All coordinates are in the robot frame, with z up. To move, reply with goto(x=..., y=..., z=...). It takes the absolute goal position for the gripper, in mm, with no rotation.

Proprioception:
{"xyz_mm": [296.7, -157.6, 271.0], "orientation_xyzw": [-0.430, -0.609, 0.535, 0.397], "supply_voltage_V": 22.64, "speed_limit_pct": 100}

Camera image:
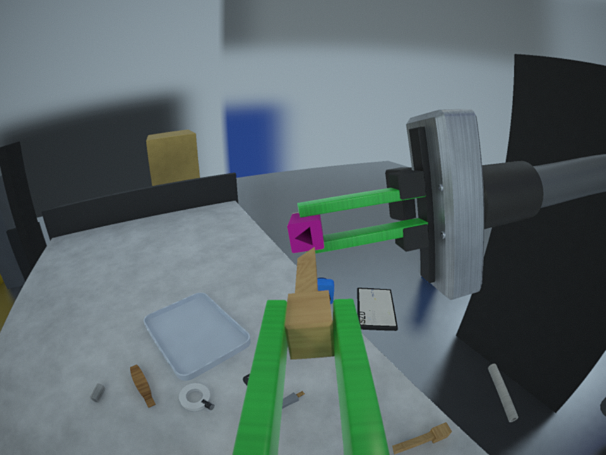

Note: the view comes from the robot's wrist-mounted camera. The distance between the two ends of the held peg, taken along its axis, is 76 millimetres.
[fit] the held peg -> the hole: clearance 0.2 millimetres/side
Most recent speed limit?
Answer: 100%

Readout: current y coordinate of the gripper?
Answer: -157.6 mm
